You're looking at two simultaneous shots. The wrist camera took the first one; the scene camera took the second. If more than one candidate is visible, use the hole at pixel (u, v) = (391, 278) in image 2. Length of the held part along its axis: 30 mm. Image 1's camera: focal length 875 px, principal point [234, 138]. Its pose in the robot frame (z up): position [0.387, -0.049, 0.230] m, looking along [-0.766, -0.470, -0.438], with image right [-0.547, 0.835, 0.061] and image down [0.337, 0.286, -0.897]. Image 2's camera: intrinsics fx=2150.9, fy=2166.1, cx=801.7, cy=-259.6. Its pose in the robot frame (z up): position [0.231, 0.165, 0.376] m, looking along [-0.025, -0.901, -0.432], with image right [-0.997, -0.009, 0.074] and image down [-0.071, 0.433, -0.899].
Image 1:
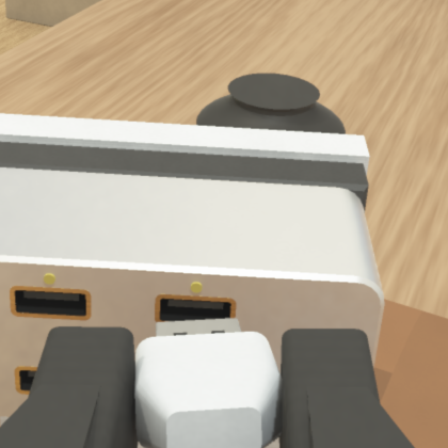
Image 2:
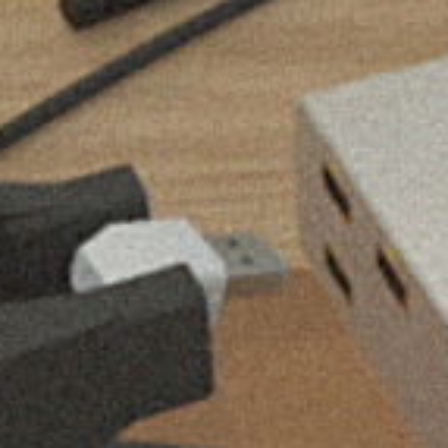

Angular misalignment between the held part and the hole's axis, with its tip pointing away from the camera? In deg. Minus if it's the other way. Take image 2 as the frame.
+16
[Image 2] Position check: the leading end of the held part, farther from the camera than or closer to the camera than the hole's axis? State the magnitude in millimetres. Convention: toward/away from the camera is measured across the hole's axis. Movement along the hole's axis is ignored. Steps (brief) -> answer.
Image 2: tip at [268, 261], hole at [391, 278]
Image 1: tip at [197, 334], hole at [195, 311]
Let g be the gap along the axis, d the offset away from image 2's camera, and s the offset downward in image 2
s ≈ -8.4 mm
In image 2 it looks 17.7 mm out along the axis: 0.96 g + 0.29 d = 17.7
In image 1 it looks 0.6 mm across the axis (right is positive): -0.73 d + 0.68 s = 0.6
Solving: g = 21.0 mm, d = -8.6 mm
Answer: Closer, 8.6 mm
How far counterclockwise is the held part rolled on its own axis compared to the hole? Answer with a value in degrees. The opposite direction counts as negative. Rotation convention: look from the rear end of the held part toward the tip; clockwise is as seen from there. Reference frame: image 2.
+4
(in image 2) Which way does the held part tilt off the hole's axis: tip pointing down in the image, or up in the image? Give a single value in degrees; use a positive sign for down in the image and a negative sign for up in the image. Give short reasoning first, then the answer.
Tip at [268, 261]
30 mm back along its center line: [88, 282]
If it were straight, that would be at [76, 320]
The difference has a component of 31.7 px up in the image
At about 6.78 px/mm, that's 31.7 / 6.78 = 4.7 mm
Its rear end leans asin(4.7 / 30) = 9° that way, so its tip points down in the image
Answer: +9
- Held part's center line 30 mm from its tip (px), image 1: [214, 433]
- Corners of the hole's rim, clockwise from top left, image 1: [160, 297], [231, 302], [229, 324], [159, 320]
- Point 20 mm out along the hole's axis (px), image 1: [188, 391]
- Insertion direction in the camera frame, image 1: [0.01, -0.44, 0.90]
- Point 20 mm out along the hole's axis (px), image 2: [275, 315]
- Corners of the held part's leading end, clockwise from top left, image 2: [254, 229], [289, 268], [282, 293], [248, 255]
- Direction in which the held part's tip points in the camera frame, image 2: [0.73, 0.06, 0.68]
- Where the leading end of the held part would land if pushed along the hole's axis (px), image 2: [393, 223]
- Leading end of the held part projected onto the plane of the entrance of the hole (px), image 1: [203, 254]
